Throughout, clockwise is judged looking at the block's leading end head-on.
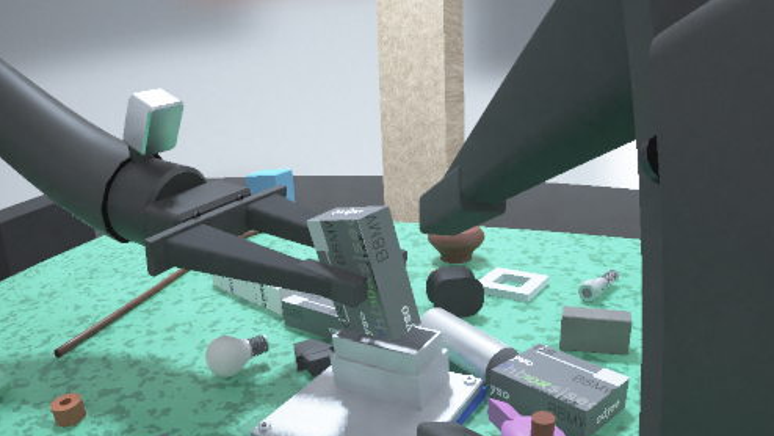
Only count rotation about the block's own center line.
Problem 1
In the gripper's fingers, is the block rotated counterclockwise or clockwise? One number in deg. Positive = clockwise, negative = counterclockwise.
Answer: -18
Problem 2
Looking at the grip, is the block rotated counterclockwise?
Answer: yes
